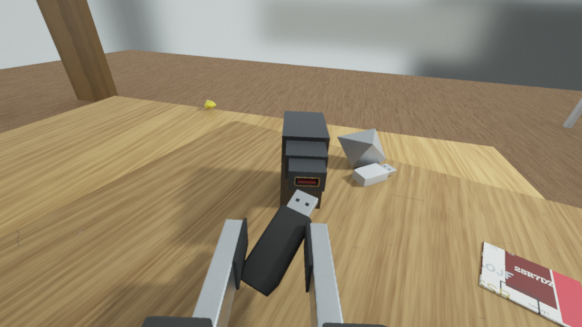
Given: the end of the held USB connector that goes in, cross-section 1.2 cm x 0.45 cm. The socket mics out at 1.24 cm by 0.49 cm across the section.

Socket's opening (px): (306,181)
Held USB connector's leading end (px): (307,195)
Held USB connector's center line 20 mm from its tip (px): (288,228)
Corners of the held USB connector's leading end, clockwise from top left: (297,188), (318,198), (317,202), (297,193)
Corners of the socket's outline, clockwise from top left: (295,177), (319,178), (318,185), (295,184)
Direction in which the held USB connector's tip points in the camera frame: [0.49, -0.70, 0.52]
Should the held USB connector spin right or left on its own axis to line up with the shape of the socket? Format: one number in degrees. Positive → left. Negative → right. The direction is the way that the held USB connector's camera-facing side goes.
0
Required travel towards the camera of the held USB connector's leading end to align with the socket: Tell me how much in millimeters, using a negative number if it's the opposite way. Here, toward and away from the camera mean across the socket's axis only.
3.9
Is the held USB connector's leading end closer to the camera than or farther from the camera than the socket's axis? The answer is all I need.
Farther
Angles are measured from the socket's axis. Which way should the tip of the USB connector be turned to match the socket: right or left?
Left
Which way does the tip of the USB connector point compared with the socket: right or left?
Right
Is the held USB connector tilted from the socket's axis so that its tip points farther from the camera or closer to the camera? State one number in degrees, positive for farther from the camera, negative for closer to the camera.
-18
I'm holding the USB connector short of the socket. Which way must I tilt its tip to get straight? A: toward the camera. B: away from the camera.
B
